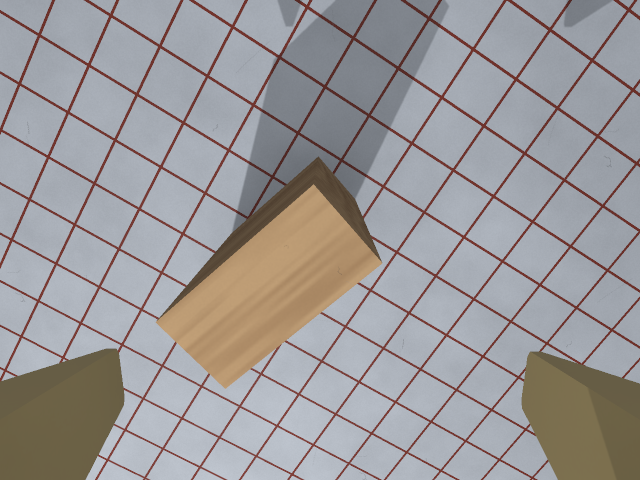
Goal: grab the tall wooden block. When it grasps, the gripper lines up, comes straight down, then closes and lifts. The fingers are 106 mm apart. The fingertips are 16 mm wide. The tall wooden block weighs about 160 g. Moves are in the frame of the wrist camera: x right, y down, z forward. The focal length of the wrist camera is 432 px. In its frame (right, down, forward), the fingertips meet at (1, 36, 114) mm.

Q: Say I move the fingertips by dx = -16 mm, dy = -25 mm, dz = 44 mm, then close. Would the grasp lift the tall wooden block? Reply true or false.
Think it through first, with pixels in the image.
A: Open fingertips: (132, 269) and (423, 271)
Their height above the table: 99 mm
Way in: clear.
The fingers overlap it by 21 mm from their tips.
Width at the pads: 72 mm
Once gripped, the pads press on it head-on.
Weight: about 160 g
Center of mass: (283, 243), 1 mm horizontally from the middle of where it's gripped
The pads can hold that.
Answer: true
